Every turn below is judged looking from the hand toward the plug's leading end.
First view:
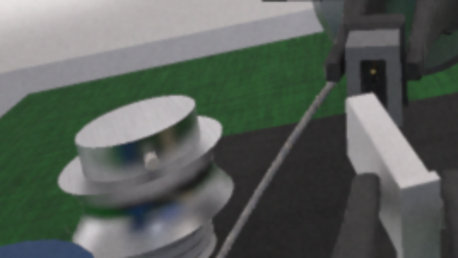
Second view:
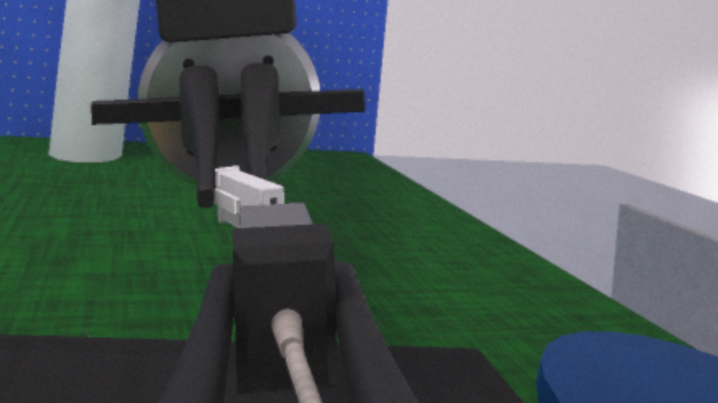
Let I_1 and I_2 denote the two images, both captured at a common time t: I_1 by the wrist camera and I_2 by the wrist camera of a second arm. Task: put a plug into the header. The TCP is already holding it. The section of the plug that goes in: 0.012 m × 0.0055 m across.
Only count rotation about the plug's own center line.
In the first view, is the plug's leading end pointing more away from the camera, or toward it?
Away
